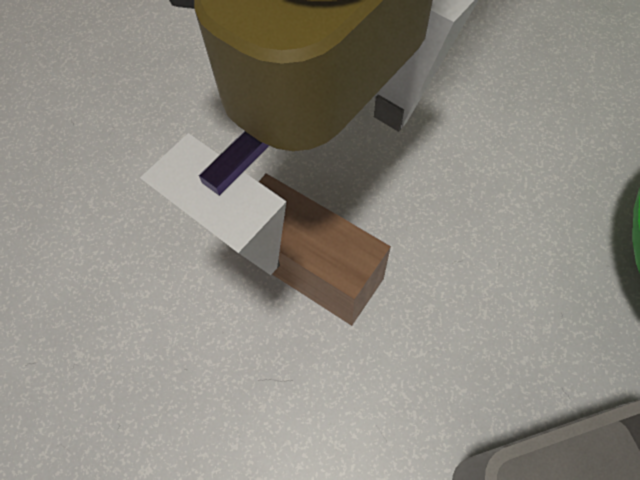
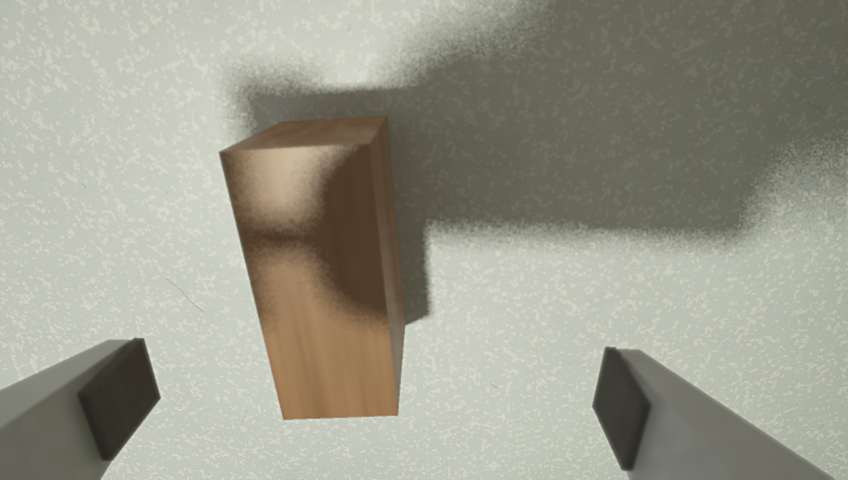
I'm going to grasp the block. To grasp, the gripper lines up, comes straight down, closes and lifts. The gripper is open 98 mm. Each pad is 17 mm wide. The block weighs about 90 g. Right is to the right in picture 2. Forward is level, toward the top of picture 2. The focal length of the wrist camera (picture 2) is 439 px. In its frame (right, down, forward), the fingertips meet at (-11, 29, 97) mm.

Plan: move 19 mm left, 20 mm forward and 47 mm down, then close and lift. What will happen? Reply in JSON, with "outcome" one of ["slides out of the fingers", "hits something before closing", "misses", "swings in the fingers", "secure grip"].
{"outcome": "secure grip"}

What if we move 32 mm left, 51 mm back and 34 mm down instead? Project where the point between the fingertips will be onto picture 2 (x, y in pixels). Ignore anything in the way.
(298, 424)
